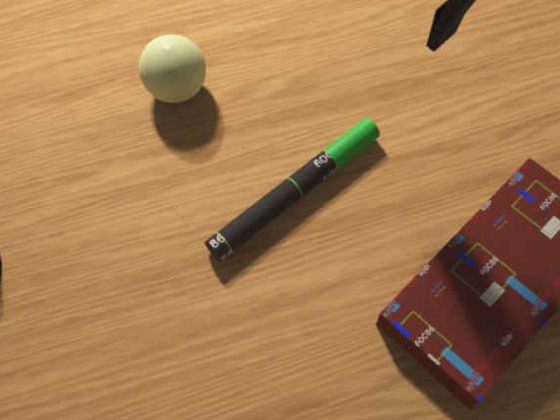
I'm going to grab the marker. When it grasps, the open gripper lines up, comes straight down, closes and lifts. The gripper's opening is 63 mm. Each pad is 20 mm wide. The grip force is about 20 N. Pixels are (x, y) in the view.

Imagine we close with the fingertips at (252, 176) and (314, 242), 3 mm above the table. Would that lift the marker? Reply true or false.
true
